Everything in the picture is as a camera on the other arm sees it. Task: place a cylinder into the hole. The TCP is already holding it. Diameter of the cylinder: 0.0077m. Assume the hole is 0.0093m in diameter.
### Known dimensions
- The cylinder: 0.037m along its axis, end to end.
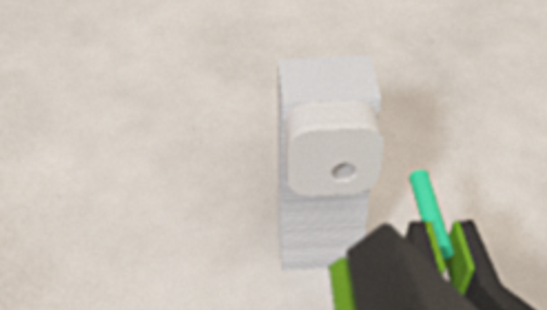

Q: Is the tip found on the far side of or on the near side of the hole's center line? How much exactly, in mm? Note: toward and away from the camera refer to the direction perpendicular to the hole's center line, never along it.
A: 9.3 mm to the far side
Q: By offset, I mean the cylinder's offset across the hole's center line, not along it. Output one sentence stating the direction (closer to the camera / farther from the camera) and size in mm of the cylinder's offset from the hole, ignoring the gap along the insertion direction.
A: The cylinder is 9.3 mm farther from the camera.
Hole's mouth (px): [343, 172]
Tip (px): [418, 176]
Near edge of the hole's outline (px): [341, 164]
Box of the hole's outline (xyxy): [331, 163, 356, 180]
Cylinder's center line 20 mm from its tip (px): [431, 216]
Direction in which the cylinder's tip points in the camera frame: [-0.08, -0.70, 0.71]
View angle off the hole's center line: 47°
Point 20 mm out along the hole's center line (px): [351, 212]
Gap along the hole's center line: 1.9 mm
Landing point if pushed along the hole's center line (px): [417, 173]
